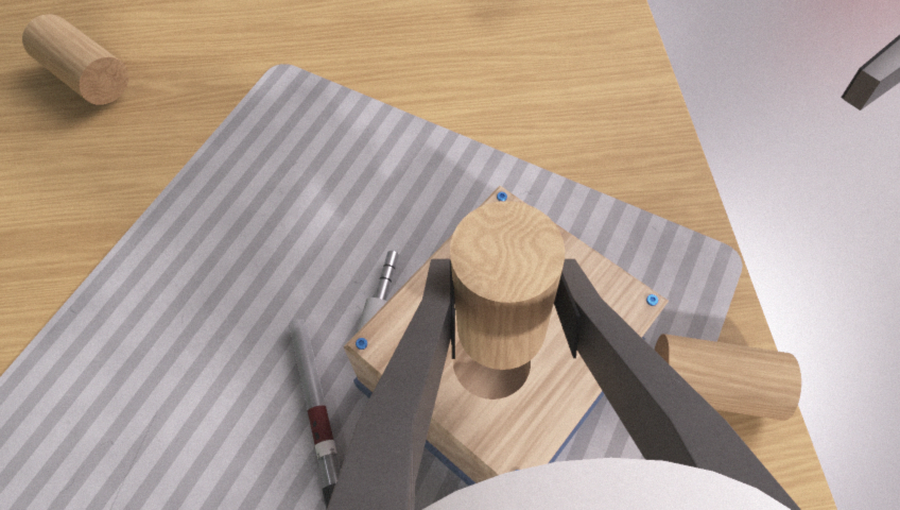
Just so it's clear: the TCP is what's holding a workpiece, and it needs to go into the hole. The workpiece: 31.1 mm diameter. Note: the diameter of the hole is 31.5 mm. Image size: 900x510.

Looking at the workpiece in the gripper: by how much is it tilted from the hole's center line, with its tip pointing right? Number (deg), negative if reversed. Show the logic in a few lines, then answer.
Tip at [501, 326]
50 mm back along its center line: [506, 261]
If it were straight, that would be at [513, 261]
The difference has a component of 6.8 px left
At about 3.58 px/mm, that's 6.8 / 3.58 = 1.9 mm
Its rear end leans asin(1.9 / 50) = 2° that way, so its tip points right
Final answer: 2
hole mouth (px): [491, 360]
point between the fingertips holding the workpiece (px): [502, 277]
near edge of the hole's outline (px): [485, 398]
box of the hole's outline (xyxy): [452, 324, 530, 399]
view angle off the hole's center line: 19 degrees
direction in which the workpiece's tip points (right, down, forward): [0.05, 0.46, 0.89]
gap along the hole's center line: 37.1 mm
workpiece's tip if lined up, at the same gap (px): [497, 326]
